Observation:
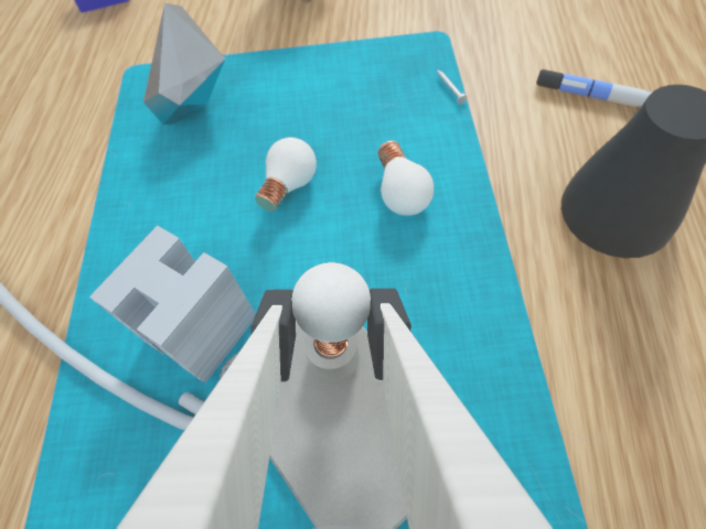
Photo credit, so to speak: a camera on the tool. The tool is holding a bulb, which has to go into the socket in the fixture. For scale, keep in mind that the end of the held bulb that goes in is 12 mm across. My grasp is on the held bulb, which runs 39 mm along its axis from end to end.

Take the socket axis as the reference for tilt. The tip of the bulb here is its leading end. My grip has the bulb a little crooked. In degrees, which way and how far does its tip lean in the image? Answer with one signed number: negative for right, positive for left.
7.9°

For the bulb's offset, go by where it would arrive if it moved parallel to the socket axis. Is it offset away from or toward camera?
Toward

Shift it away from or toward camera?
Away

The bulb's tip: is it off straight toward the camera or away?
Toward, by 5.2°.
